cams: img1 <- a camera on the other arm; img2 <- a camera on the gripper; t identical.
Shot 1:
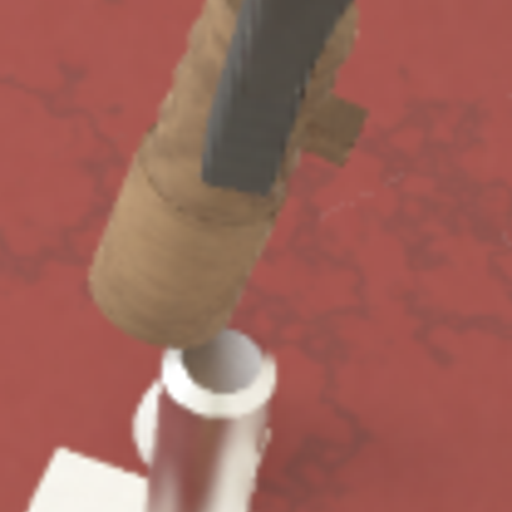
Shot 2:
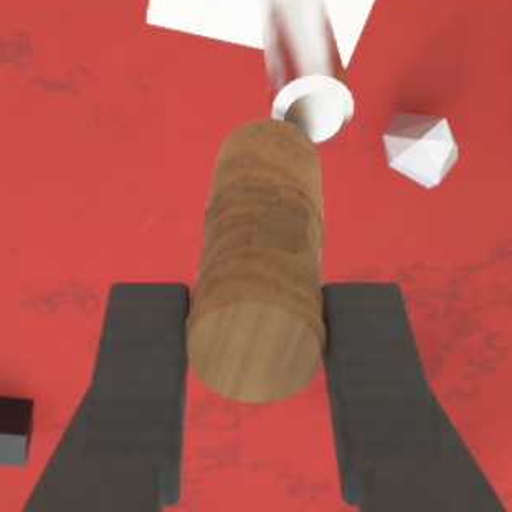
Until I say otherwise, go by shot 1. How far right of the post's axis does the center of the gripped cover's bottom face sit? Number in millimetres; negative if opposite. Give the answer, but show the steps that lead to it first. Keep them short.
Leading end at (160, 292), post at (221, 360)
Gap along the axis ≈ 2.1 mm
Pushed straight on, it lands at (158, 302)
Its miss has a component of 70.2 px left
Scale that way ≈ 8.08 px/mm
Offset = 70.2 / 8.08 = 8.7 mm
So: -8.7
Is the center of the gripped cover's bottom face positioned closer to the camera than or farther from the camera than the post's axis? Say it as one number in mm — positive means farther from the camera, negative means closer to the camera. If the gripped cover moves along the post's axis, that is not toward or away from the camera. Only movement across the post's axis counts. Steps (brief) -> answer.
Shot 1: leading end at (160, 292), post at (221, 360)
Shot 2: leading end at (268, 166), post at (313, 118)
Let g be the gap along the axis, d the offset away from shot 1's camera, and s the offset to the right in shot 1
s ≈ -8.7 mm
In shot 1 it looks 7.0 mm out along the axis: 0.59 g + 0.81 d + 0.02 s = 7.0
In shot 2 it looks 6.4 mm out along the axis: 0.58 g - 0.22 d - 0.79 s = 6.4
Solving: g = 2.0 mm, d = 7.4 mm
So: 7.4
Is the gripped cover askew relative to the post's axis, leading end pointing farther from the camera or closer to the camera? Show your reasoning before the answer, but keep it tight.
Leading end at (160, 292)
10 mm back along its center line: (183, 239)
If it were straight, that would be at (166, 242)
The difference has a component of 7.1 px farther from the camera
At about 6.51 px/mm, that's 7.1 / 6.51 = 1.1 mm
Its tail end leans asin(1.1 / 10) = 6° that way, so its leading end points closer to the camera
So: closer
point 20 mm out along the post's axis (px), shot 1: (238, 260)
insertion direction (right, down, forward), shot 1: [-0.05, 0.54, 0.84]
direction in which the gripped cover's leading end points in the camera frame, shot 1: [-0.26, 0.59, 0.76]
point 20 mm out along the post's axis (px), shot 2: (328, 194)
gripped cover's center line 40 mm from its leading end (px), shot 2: (257, 307)
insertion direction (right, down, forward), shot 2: [-0.03, -0.71, 0.71]
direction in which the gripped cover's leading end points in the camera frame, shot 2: [0.08, -0.55, 0.83]
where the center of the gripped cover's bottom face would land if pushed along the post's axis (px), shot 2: (267, 158)
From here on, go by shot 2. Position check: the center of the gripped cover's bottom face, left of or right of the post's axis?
left
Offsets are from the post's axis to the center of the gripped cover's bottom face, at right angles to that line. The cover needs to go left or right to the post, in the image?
Right
